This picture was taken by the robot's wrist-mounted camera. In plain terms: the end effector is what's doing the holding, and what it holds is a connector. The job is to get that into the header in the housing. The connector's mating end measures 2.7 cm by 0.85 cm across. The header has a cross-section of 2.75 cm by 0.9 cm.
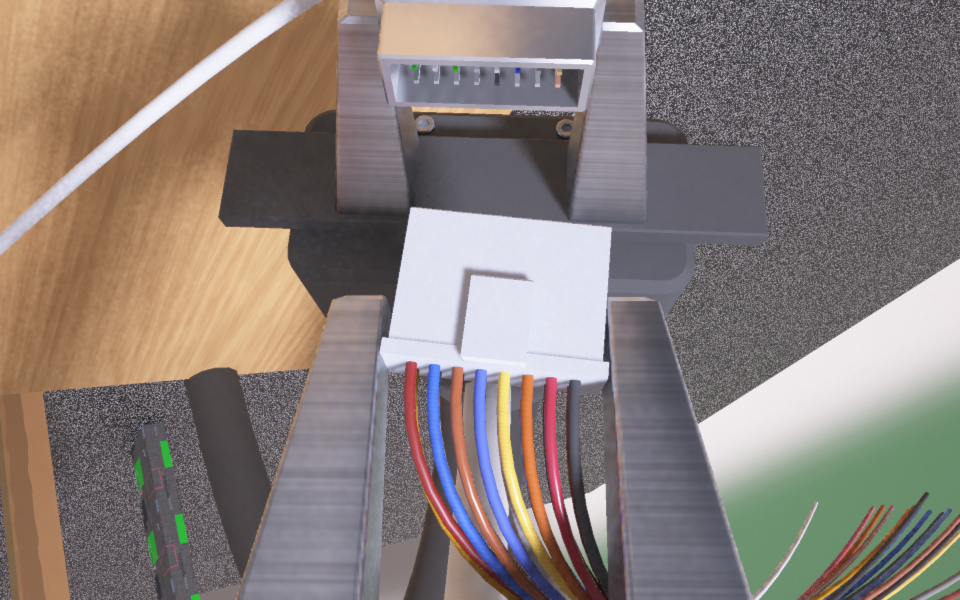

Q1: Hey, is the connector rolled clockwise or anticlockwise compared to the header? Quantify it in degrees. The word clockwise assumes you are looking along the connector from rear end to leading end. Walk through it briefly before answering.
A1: Across its leading end, its midline runs from [414, 220] to [607, 239]
Matched to the header, that would run from [414, 220] to [607, 239]
So it's rolled about 0°
So: 0 deg
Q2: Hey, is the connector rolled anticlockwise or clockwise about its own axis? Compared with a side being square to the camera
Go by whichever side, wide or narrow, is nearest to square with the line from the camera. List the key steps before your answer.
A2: Across its leading end, its midline runs from [414, 220] to [607, 239]
Square to the camera, that would run from [413, 218] to [606, 240]
So it's rolled about 2° anticlockwise
So: Anticlockwise
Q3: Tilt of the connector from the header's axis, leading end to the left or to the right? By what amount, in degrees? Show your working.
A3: Leading end at [509, 229]
20 mm back along its center line: [493, 367]
If it were straight, that would be at [504, 368]
The difference has a component of 11.2 px to the left
At about 7.7 px/mm, that's 11.2 / 7.7 = 1.5 mm
Its rear end leans asin(1.5 / 20) = 4° that way, so its leading end points to the right
So: 4 deg right
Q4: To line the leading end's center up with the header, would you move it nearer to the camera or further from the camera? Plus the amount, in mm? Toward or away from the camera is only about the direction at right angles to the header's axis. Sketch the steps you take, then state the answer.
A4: Leading end at [509, 229], header at [486, 86]
Gap along the axis ≈ 21.6 mm
Pushed straight in, it lands at [514, 98]
Its miss has a component of 11.5 px further from the camera
Scale that way ≈ 4.1 px/mm
Offset = 11.5 / 4.1 = 2.8 mm
So: 2.8 mm nearer
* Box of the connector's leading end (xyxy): [411, 205, 611, 252]
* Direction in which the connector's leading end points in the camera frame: [0.12, -0.93, 0.35]
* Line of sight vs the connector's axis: 64 deg
